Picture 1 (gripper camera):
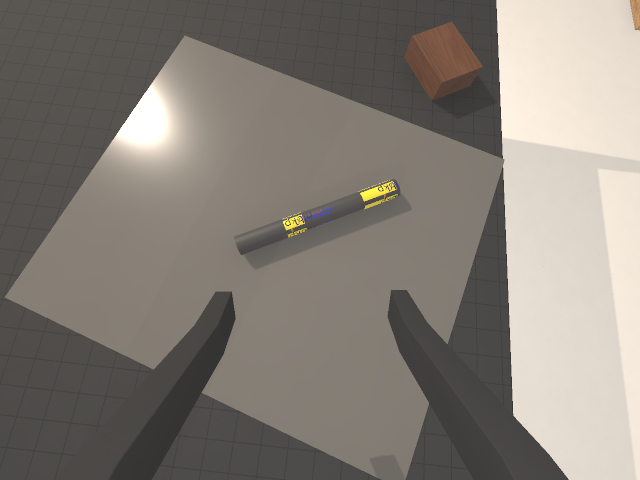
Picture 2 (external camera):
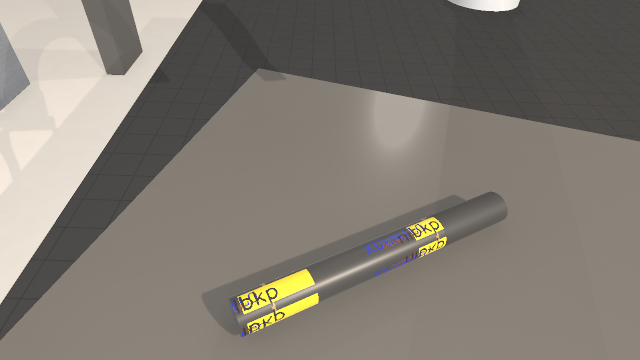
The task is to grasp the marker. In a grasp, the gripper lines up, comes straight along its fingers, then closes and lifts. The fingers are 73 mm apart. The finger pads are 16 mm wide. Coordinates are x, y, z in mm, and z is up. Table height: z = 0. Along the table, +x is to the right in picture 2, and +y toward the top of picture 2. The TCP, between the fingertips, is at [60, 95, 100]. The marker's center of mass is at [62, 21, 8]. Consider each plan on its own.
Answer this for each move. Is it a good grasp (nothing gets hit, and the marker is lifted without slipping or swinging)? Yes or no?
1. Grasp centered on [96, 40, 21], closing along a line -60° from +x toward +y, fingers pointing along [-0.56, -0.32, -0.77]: No
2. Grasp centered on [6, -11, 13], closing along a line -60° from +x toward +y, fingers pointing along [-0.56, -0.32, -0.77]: Yes
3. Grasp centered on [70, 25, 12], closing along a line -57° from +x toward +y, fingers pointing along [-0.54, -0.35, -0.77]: Yes
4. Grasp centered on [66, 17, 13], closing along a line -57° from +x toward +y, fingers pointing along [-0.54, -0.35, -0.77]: Yes
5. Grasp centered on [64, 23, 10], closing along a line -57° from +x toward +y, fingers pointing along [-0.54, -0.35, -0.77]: Yes
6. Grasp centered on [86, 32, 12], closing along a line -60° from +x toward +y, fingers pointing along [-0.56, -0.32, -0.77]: Yes
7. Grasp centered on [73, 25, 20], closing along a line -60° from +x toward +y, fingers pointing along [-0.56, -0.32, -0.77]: No
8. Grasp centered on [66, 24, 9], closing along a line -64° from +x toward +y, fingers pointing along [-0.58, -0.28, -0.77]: Yes
